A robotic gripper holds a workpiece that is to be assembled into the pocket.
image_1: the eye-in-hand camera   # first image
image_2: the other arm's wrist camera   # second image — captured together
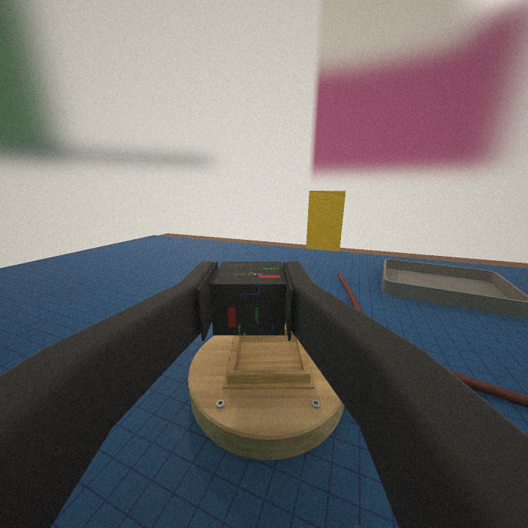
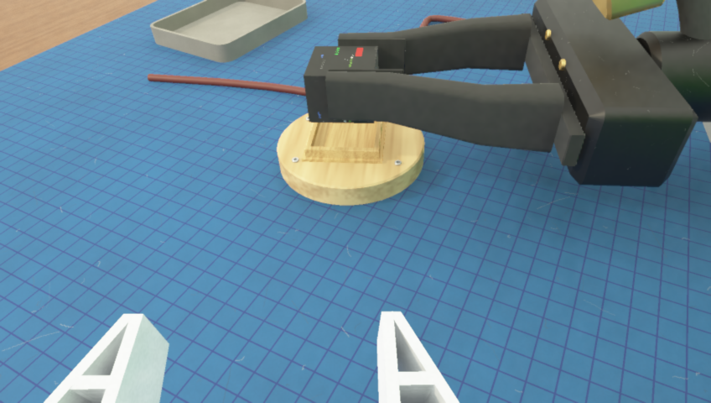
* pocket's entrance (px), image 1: (268, 347)
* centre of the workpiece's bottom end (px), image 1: (250, 316)
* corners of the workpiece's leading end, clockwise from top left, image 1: (224, 302), (279, 302), (284, 335), (213, 335)
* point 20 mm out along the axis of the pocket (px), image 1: (268, 317)
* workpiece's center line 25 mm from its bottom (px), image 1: (250, 274)
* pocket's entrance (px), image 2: (345, 129)
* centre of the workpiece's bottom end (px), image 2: (345, 106)
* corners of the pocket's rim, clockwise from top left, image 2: (320, 112), (378, 113), (374, 147), (310, 146)
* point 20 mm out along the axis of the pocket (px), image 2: (343, 100)
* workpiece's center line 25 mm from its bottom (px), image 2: (342, 64)
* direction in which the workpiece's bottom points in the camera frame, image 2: [0.04, 0.75, 0.66]
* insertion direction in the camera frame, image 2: [0.04, 0.75, 0.66]
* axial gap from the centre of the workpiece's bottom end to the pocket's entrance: 21.8 mm
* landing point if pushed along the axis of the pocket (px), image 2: (347, 138)
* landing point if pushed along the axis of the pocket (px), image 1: (251, 349)

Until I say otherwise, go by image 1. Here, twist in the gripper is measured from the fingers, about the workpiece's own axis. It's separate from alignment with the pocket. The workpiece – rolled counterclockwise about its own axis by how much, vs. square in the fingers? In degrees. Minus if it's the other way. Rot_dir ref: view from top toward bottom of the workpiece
0

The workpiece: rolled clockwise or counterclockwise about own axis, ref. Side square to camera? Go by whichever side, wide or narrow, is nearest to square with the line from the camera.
clockwise

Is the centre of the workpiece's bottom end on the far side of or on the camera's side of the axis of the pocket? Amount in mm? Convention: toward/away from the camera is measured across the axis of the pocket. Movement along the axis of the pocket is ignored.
camera's side, 2.0 mm

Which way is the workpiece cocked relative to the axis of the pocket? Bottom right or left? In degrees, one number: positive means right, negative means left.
0
